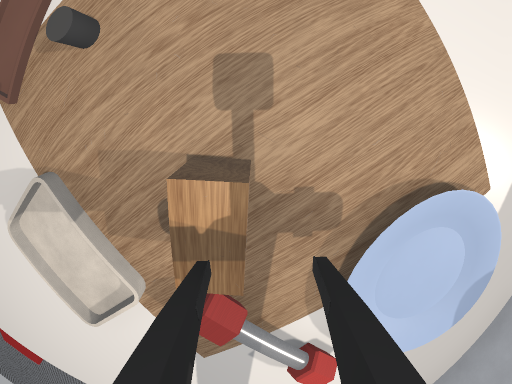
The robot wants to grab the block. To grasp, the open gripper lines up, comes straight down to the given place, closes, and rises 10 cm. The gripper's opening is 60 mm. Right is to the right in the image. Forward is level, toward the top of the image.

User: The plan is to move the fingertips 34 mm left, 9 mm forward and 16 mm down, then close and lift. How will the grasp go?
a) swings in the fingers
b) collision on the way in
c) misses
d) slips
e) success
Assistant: e

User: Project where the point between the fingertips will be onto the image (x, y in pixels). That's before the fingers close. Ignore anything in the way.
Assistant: (207, 239)
